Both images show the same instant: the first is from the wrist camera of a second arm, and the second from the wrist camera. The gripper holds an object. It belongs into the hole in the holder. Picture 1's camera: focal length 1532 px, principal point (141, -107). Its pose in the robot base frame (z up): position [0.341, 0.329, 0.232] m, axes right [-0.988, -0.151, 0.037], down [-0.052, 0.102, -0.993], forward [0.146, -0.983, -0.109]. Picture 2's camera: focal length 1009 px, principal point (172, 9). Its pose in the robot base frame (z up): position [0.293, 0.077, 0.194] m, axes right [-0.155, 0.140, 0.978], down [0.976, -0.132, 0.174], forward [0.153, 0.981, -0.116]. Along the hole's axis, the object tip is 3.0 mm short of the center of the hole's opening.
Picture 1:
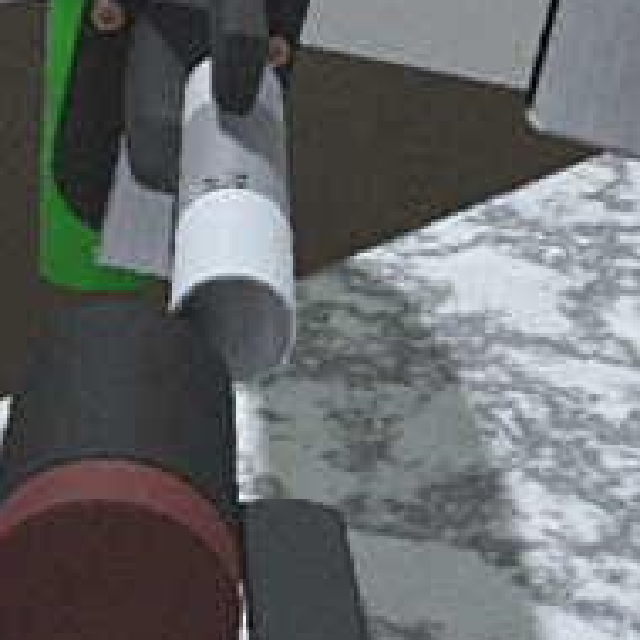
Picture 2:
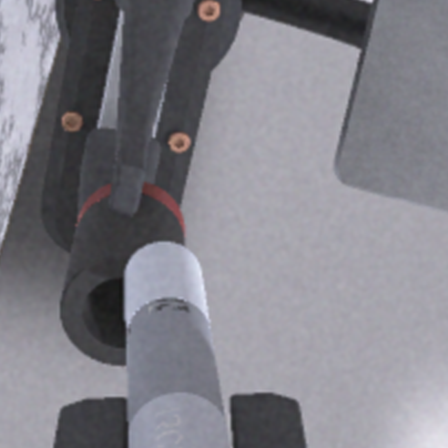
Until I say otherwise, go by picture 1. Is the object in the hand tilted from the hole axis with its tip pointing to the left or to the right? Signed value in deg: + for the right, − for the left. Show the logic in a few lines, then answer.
Tip at (233, 332)
30 mm back along its center line: (233, 156)
If it were straight, that would be at (228, 174)
The difference has a component of 4.2 px to the right
At about 9.95 px/mm, that's 4.2 / 9.95 = 0.4 mm
Its tail end leans asin(0.4 / 30) = 1° that way, so its tip points to the left
Answer: -1

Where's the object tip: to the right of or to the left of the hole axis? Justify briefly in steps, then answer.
Tip at (233, 332), hole at (124, 398)
Gap along the axis ≈ 3.0 mm
Pushed straight in, it lands at (233, 351)
Its miss has a component of 107.5 px to the right
Scale that way ≈ 12.43 px/mm
Offset = 107.5 / 12.43 = 8.6 mm
Answer: Right

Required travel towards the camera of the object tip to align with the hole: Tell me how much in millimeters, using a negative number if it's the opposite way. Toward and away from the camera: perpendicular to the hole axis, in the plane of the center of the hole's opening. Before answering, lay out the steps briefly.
Picture 1: tip at (233, 332), hole at (124, 398)
Picture 2: tip at (163, 274), hole at (122, 313)
Let g be the gap along the axis, d the offset away from picture 1's camera, and s the offset to the right in picture 1
s ≈ 8.6 mm
In picture 1 it looks 6.0 mm out along the axis: 0.54 g - 0.84 d + 0.05 s = 6.0
In picture 2 it looks 5.0 mm across the axis (right is positive): -1.0 d + 0.04 s = 5.0
Solving: g = 3.1 mm, d = -4.7 mm
Answer: -4.7

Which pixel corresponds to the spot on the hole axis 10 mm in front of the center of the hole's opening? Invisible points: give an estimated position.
(130, 333)

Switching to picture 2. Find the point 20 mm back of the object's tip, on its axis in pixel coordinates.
(171, 361)

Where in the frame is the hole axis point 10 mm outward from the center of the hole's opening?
(117, 355)

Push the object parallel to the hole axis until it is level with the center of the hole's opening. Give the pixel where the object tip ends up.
(163, 264)

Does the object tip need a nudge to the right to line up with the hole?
No

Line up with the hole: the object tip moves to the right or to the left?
Left
